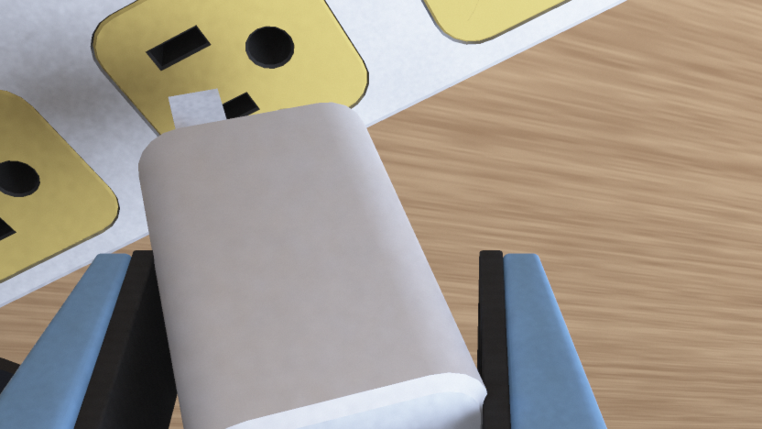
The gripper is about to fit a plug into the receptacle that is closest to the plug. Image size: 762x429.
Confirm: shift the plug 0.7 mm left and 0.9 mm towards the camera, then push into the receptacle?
Not yet. Tilt the plug's back end 9° left, pivoting on its leading end. Turn it 25° counterclockwise, as seen from its back end. Then make that move, and push it straight in.
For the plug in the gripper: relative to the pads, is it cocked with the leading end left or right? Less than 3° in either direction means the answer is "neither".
left
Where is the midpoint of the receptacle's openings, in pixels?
(234, 65)
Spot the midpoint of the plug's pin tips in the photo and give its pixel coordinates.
(239, 129)
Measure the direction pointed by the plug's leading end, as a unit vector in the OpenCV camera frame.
[-0.31, -0.64, 0.70]
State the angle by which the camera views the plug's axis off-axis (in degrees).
35°
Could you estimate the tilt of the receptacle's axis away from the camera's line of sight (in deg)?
32°
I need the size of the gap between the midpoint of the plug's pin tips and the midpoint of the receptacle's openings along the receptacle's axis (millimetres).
14.4 mm
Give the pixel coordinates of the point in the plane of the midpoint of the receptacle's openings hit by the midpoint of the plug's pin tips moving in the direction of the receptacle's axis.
(239, 71)
